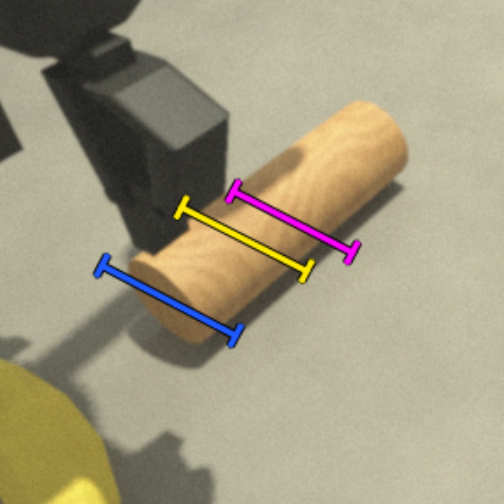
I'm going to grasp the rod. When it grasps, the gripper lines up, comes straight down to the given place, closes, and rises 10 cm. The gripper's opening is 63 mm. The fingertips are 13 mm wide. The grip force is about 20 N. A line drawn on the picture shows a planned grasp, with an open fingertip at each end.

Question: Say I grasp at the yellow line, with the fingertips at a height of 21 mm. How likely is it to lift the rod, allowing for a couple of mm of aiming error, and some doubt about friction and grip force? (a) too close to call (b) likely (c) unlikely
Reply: b
